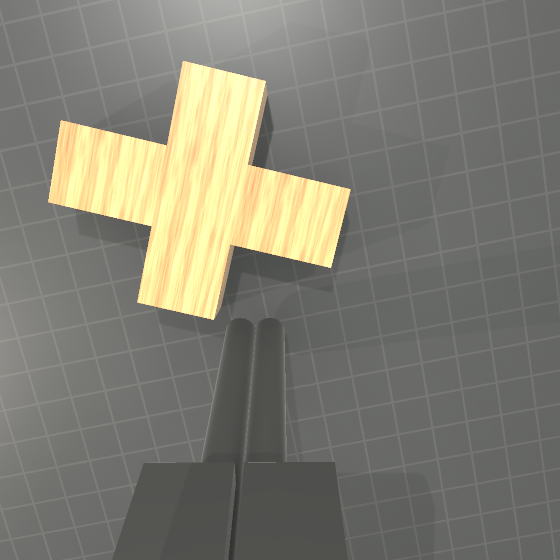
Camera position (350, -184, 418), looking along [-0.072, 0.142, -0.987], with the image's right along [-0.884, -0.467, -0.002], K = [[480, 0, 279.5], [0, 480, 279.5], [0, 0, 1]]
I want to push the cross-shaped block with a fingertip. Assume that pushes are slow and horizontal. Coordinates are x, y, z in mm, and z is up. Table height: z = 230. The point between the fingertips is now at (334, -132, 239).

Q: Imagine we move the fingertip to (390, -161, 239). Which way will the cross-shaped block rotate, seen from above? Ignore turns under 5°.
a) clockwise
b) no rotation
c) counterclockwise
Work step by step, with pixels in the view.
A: The push goes from (255, 343) to (157, 207).
In the view, it goes mostly up.
The center of mass is at (203, 196).
The push's line passes left of the center of mass.
Pushing up, left of the center of mass, turns it clockwise.
Answer: a
